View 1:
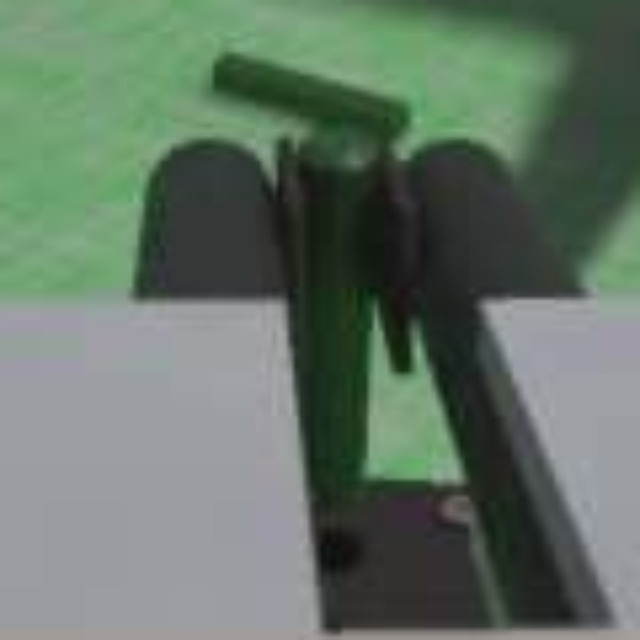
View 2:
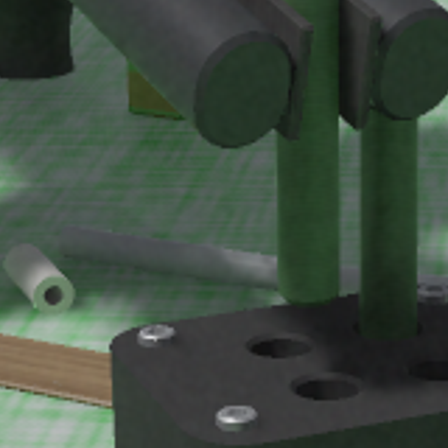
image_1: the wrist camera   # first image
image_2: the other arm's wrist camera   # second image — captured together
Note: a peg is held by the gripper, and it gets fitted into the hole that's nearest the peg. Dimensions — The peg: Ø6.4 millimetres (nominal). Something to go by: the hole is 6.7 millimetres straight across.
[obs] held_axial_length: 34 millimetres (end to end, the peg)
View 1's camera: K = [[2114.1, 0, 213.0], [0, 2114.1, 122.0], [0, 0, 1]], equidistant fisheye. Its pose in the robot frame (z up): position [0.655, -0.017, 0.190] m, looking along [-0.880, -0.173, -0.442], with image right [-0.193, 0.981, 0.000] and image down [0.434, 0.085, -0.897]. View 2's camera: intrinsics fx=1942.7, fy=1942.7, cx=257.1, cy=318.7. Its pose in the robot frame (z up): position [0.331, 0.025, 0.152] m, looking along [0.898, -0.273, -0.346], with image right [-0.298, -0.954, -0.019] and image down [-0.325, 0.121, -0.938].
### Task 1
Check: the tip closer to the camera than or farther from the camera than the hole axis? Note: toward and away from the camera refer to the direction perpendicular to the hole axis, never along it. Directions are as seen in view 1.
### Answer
Closer
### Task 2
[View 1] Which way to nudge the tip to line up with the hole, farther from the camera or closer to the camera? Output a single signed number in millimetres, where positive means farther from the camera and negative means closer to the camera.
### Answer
+3.9
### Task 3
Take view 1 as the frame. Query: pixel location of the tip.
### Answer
[326, 497]
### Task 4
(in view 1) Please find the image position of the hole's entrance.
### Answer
[323, 547]
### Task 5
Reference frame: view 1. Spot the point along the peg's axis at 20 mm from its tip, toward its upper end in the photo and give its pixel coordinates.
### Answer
[333, 294]
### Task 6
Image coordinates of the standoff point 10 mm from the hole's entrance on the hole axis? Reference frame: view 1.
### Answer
[327, 454]
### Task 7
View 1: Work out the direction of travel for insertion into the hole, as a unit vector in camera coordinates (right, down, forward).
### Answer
[0.00, 0.90, 0.44]
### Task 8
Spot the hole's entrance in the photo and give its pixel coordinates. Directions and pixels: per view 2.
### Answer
[327, 386]
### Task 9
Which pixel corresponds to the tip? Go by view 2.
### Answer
[309, 299]
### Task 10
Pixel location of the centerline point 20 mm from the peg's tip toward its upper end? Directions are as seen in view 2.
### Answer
[307, 112]
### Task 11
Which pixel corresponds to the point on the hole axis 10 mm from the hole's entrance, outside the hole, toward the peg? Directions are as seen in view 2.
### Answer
[326, 295]
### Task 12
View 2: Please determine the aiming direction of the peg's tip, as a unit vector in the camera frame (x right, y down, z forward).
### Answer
[0.02, 0.94, 0.35]
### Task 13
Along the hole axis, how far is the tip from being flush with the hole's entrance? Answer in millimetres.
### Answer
8.3 mm
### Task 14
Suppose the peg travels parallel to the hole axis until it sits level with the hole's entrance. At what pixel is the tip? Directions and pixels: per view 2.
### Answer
[309, 373]
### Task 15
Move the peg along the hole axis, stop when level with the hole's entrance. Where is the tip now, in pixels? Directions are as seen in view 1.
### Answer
[323, 574]
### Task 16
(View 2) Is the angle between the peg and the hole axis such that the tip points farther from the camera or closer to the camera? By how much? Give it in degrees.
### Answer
0.1° farther
